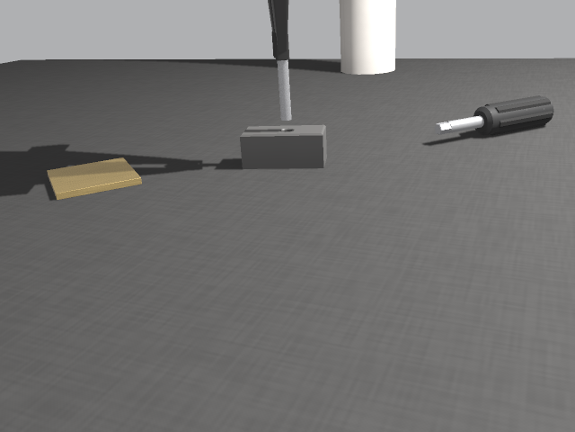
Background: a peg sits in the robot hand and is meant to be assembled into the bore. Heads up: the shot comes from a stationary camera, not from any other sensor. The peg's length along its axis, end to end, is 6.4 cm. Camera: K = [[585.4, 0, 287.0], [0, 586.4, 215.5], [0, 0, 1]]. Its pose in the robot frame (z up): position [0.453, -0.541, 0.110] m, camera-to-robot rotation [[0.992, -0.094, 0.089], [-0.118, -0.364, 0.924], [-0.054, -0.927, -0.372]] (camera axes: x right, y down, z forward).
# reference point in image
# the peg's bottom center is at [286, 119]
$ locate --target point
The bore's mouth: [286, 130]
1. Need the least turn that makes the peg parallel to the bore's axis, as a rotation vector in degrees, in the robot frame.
[0, 0, 0]
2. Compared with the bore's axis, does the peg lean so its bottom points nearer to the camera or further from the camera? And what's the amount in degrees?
Nearer, 0.1°
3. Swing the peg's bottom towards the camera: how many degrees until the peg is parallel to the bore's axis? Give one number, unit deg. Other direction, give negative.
-0.1
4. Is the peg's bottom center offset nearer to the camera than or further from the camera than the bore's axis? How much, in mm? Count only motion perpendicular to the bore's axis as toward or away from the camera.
Unclear from this view: probably between 8.0 mm nearer and 6.0 mm further. A closer look or another angle would help.
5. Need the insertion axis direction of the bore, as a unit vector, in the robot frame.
[0.00, 0.00, -1.00]
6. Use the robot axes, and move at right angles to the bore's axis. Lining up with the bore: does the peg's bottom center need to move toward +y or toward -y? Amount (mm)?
Unclear from this view: somewhere between 6.0 mm -y and 7.0 mm +y. I'd look again from closer, or from another side.
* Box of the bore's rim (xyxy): [280, 128, 293, 131]
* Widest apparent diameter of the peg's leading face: 10 px
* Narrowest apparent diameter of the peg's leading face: 2 px
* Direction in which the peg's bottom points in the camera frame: [0.06, 0.93, 0.37]
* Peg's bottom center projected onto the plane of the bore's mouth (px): [286, 130]
